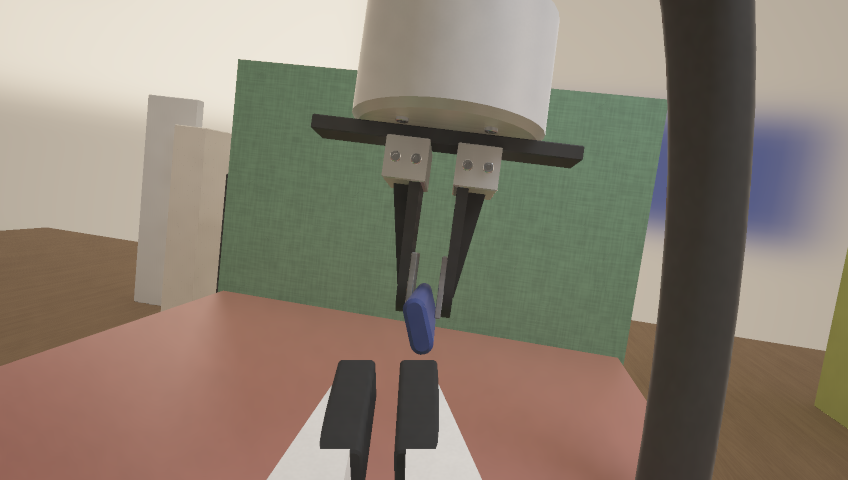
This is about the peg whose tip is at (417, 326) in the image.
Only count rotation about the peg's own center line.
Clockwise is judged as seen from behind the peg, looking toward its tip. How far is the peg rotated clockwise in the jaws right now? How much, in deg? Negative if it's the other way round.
20
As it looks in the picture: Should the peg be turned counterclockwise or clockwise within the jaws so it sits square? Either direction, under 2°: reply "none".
Clockwise
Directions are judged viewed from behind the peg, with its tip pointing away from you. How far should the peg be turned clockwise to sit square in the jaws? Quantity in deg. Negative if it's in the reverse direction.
-20
